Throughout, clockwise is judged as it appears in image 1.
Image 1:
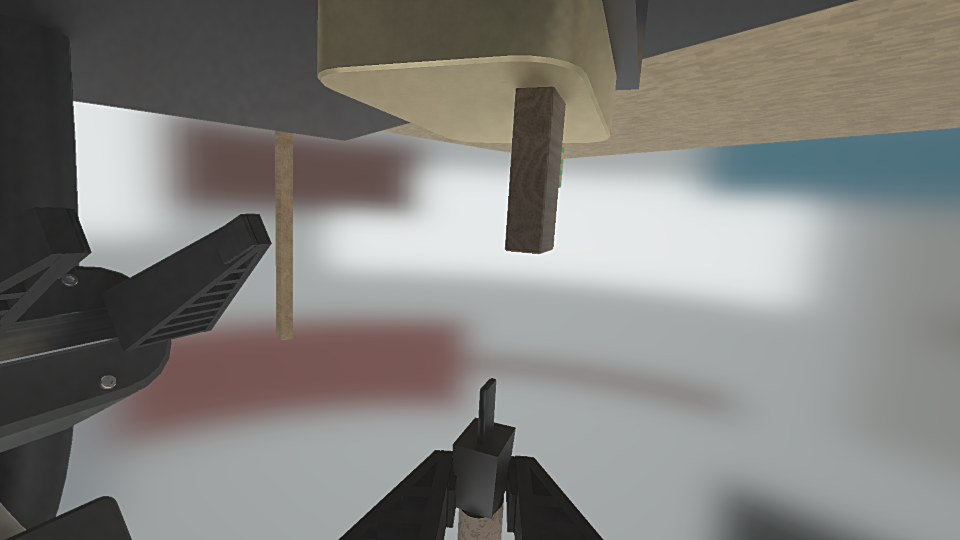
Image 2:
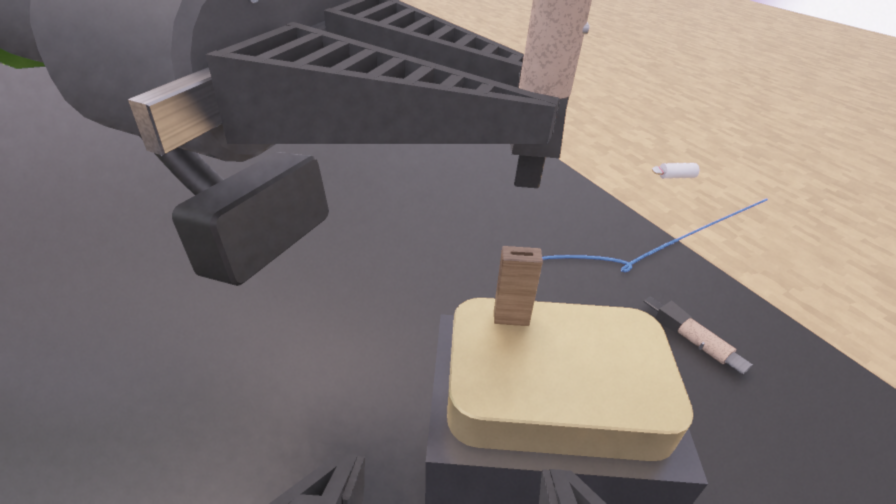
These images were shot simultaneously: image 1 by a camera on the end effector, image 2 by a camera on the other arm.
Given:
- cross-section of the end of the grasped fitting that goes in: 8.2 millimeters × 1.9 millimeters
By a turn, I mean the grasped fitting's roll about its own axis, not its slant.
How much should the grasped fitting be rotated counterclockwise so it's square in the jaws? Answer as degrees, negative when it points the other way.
+19
